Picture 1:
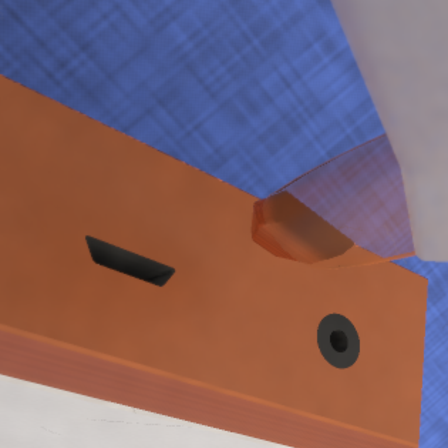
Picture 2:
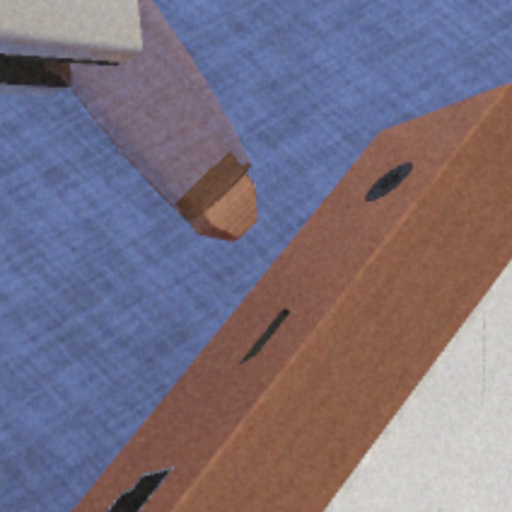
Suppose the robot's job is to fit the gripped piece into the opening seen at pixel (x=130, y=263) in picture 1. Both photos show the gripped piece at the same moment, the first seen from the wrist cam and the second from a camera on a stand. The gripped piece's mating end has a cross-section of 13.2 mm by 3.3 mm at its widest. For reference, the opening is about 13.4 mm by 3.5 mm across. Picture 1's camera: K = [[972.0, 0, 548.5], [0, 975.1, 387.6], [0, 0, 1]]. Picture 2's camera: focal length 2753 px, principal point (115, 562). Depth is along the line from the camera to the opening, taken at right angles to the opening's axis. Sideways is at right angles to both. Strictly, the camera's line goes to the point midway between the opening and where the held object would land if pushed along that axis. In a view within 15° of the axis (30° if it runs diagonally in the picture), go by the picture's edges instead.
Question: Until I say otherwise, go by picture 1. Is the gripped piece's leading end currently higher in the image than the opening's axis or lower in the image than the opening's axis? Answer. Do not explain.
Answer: Lower

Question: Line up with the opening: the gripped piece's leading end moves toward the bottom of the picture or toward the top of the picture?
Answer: Up

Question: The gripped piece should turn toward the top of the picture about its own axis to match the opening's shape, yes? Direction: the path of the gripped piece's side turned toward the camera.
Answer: No

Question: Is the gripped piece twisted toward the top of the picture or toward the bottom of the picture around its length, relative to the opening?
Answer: Up

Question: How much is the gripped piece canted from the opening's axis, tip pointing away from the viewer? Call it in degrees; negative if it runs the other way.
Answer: -2

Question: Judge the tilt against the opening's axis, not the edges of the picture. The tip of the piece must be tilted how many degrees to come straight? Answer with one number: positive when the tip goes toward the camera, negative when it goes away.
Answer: -2°

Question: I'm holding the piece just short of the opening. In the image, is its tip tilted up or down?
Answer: Up

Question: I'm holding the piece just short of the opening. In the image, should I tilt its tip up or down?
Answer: Down

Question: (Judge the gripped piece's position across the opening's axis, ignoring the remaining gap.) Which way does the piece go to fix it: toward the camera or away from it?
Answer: Toward the camera, 12.9 mm.

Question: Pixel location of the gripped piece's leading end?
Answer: (265, 244)

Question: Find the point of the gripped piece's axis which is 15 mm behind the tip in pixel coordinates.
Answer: (341, 219)

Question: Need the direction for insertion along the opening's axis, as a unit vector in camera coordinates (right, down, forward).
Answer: [-0.80, 0.16, 0.57]

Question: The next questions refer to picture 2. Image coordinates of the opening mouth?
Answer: (267, 334)

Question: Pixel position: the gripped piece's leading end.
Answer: (246, 230)

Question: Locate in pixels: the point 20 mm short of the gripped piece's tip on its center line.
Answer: (171, 127)

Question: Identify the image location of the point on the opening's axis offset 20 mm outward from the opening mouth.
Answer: (187, 236)

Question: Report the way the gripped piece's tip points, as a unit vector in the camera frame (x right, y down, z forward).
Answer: [0.59, 0.75, 0.31]

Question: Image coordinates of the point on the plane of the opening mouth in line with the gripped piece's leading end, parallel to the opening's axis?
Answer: (291, 287)

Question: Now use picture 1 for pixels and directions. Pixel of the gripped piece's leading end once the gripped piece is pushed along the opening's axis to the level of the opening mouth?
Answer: (215, 264)
